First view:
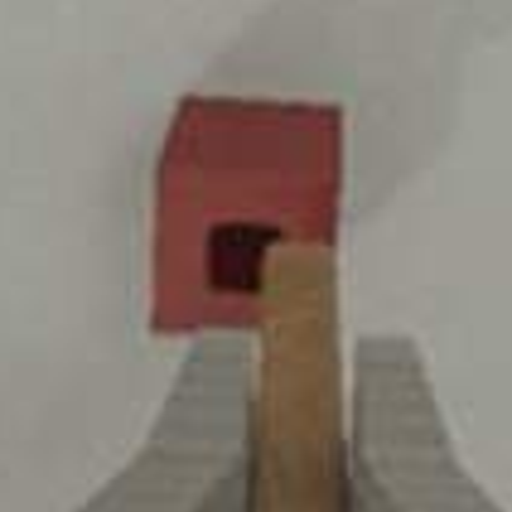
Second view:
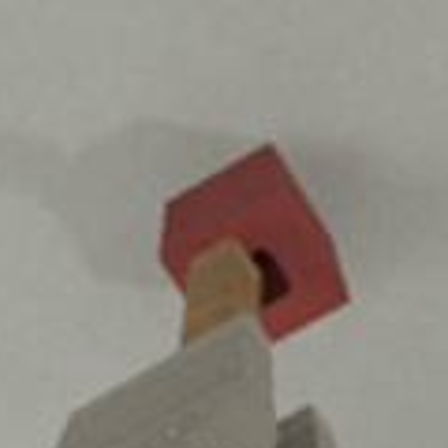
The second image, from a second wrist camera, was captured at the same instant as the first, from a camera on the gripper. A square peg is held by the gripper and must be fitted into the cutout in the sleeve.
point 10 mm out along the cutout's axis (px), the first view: (238, 297)
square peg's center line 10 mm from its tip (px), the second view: (223, 300)
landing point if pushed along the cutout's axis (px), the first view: (301, 250)
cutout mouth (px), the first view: (244, 258)
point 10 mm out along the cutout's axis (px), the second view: (258, 311)
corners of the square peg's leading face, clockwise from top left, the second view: (187, 262), (234, 234), (263, 278), (217, 305)

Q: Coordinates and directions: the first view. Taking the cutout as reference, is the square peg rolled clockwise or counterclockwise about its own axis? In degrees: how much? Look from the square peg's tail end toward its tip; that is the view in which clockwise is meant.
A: 1.3 degrees counterclockwise

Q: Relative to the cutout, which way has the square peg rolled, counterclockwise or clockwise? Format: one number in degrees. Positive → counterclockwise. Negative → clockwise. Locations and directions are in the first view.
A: 1.3
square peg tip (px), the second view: (225, 270)
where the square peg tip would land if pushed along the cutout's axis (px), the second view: (225, 252)

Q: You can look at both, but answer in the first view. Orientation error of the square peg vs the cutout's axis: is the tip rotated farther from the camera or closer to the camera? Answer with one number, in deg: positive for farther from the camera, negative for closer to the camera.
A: 2.1

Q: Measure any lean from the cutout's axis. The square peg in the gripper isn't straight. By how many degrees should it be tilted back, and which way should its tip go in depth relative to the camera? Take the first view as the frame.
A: 2.1°, tip toward the camera
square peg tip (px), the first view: (299, 276)

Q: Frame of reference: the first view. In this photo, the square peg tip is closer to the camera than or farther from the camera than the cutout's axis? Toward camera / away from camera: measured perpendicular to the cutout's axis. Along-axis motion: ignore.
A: closer

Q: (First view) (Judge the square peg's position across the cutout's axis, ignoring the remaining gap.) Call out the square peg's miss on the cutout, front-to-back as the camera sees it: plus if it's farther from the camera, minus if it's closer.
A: -1.6 mm

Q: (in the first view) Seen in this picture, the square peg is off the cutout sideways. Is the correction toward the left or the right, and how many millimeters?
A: Toward the left, 6.1 mm

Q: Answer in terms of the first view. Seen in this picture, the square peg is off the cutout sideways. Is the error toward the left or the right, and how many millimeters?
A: Toward the right, 6.1 mm
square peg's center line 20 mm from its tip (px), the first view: (299, 359)
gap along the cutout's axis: 6.6 mm

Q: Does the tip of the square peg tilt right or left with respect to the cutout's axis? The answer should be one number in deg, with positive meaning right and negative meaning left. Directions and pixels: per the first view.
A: -1.0

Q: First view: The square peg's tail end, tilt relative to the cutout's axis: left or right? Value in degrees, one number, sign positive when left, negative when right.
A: -1.0
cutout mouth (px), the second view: (255, 282)
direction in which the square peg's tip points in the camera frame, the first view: [-0.02, -0.30, 0.96]

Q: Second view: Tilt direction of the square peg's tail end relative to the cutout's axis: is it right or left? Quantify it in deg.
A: 2.3 degrees left
